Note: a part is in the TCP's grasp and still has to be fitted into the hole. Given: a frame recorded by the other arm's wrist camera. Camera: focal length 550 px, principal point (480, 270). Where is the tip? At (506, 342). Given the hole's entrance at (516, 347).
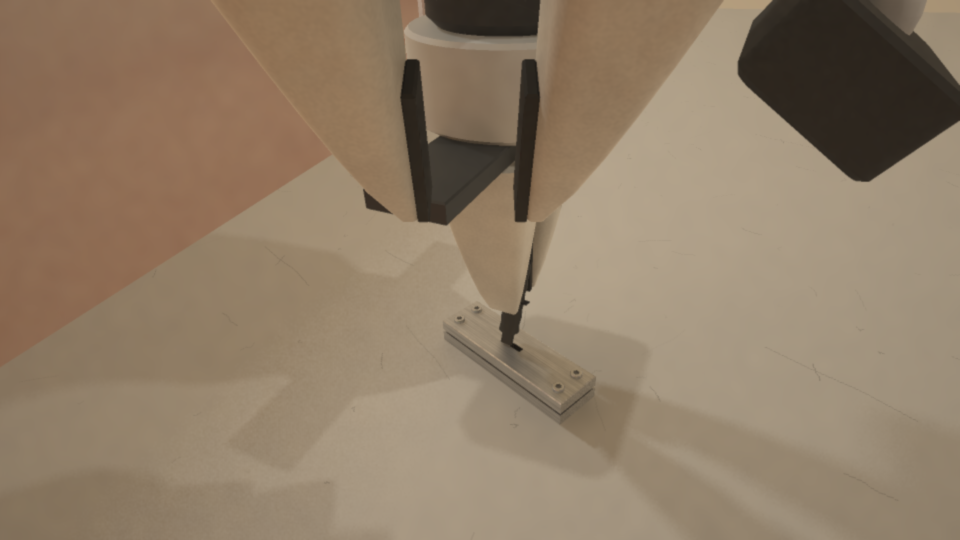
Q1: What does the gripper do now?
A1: Swing the part's tail end 10° to the left and 12° toward the viewer, pivoting on its tip. Roll it 19° clockwise, as seen from its tail end. Shift the part 3.9 mm to the right and 2.1 mm toward the viewer. Then push it straight in.
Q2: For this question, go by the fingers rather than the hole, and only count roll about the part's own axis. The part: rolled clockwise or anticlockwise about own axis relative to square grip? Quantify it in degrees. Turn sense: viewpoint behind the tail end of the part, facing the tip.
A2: Unclear from this view: somewhere between 9° clockwise and 19° anticlockwise. I'd look again from closer, or from another side.
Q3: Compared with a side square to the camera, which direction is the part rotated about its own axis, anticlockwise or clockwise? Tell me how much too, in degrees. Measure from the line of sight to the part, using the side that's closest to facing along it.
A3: Unclear from this view: somewhere between 26° clockwise and 2° anticlockwise. A closer look or another angle would help.
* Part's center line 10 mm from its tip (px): (510, 320)
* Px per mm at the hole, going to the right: 2.5
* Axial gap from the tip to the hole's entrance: 0.5 mm
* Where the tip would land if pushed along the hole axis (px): (506, 343)
